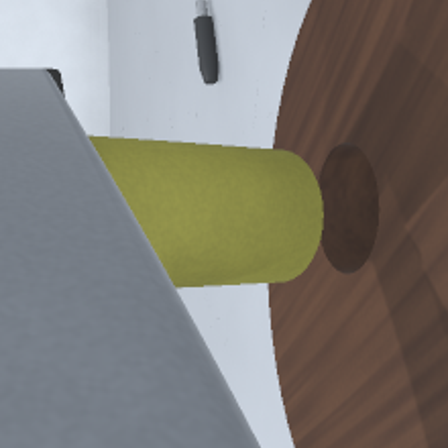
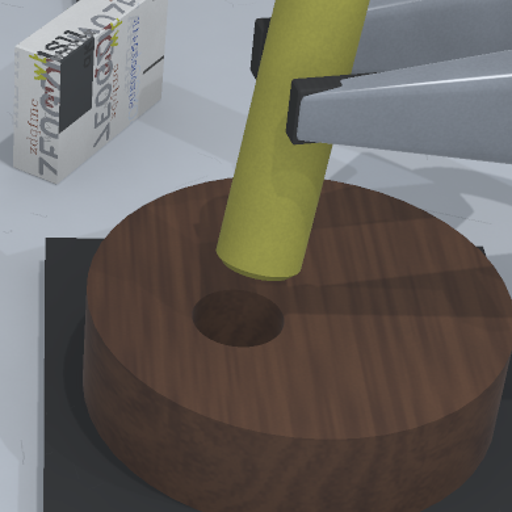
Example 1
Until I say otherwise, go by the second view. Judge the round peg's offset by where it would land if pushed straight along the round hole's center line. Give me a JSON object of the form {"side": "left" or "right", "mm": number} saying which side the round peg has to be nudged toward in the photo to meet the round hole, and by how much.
{"side": "left", "mm": 3.4}

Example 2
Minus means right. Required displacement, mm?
3.4 mm

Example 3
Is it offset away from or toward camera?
Away

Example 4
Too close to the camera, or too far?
Too far.

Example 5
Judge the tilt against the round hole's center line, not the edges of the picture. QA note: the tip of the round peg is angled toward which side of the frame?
Left

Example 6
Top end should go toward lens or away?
toward

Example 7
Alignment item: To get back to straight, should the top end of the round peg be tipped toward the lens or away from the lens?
The top end should be tipped 16° toward the lens.

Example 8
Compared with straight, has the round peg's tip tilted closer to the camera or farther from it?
Closer to the camera.
